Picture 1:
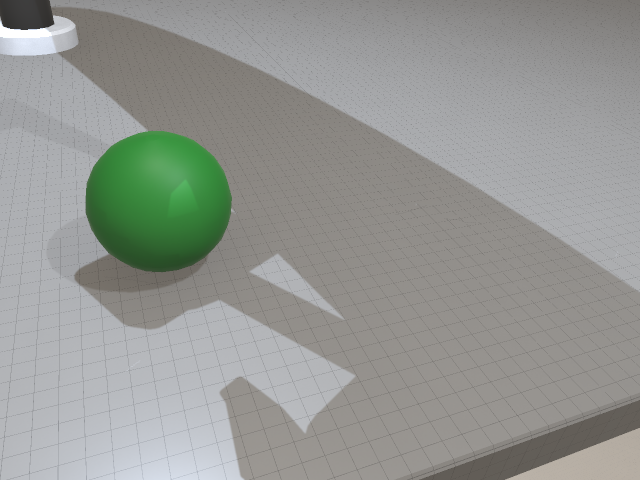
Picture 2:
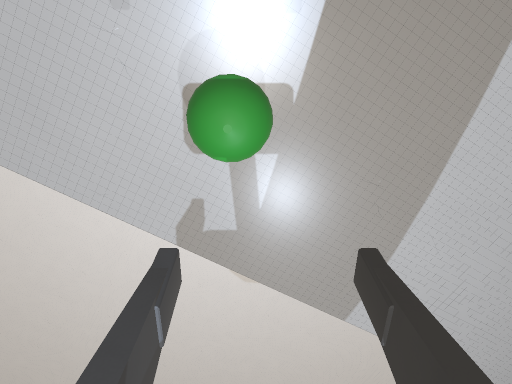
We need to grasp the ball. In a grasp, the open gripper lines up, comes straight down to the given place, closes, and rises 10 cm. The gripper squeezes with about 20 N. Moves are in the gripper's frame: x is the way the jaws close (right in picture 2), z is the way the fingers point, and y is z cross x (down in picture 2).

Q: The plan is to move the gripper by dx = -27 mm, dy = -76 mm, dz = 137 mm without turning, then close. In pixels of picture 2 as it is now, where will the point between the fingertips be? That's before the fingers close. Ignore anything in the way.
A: (225, 69)

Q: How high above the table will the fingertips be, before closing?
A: 37 mm

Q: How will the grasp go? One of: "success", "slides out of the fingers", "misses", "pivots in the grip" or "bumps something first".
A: slides out of the fingers

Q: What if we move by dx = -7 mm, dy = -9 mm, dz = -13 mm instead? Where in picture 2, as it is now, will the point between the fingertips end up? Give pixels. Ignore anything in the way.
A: (253, 266)

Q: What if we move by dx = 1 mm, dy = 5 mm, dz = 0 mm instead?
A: (270, 275)

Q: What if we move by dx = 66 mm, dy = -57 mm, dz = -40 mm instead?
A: (506, 186)

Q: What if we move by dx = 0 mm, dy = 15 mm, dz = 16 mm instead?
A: (266, 270)
